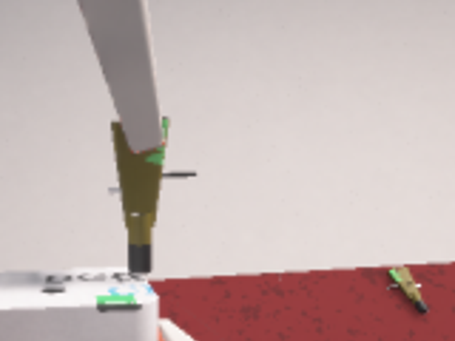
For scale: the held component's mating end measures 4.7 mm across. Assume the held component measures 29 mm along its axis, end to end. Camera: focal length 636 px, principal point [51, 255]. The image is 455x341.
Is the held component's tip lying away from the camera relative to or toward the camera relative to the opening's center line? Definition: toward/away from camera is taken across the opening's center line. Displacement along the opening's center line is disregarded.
Away
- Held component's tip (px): [140, 270]
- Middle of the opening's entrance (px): [53, 290]
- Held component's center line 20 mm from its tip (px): [139, 169]
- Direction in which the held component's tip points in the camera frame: [0.04, 0.96, 0.29]
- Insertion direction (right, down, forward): [0.04, 0.99, 0.16]
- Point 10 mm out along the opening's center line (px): [50, 237]
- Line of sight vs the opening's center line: 78°
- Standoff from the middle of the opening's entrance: 1.7 mm
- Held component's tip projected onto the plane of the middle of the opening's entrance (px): [140, 279]
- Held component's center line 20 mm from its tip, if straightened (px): [137, 168]
